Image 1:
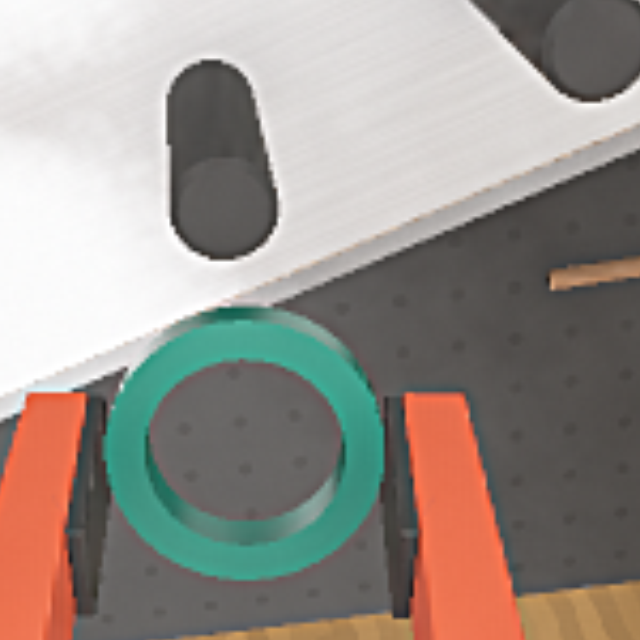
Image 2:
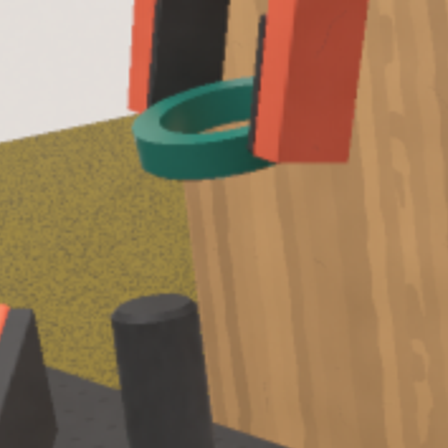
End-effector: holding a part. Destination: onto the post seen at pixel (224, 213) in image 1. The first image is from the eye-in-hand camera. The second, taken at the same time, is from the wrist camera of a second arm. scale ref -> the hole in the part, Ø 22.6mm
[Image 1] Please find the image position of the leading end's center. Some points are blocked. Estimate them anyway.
[245, 433]
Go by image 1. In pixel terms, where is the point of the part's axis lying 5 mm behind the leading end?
[245, 450]
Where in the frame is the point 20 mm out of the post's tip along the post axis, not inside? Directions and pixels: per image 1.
[232, 277]
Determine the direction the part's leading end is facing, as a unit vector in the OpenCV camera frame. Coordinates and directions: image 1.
[0.01, -0.31, 0.95]
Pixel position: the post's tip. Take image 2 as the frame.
[153, 304]
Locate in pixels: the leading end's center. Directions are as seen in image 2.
[235, 144]
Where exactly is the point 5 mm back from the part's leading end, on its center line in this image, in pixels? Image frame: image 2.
[229, 115]
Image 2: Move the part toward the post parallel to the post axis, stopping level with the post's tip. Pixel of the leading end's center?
[251, 276]
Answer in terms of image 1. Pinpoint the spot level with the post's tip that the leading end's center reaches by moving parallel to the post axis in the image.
[235, 345]
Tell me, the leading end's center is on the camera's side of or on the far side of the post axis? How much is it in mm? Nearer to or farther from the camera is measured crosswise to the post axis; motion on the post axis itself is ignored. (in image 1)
far side, 18.8 mm
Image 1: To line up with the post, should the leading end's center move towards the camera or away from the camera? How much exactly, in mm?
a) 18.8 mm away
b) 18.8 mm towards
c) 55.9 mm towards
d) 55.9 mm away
b
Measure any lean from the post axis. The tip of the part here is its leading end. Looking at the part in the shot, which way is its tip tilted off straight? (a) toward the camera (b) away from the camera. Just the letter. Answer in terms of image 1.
b
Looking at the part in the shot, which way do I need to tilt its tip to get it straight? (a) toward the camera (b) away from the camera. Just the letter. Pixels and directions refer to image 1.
a
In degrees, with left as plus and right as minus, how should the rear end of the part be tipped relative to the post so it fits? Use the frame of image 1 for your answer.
-3°
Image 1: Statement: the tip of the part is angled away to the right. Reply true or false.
true
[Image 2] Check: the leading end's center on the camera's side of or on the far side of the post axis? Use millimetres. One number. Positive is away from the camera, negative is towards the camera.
+9.6
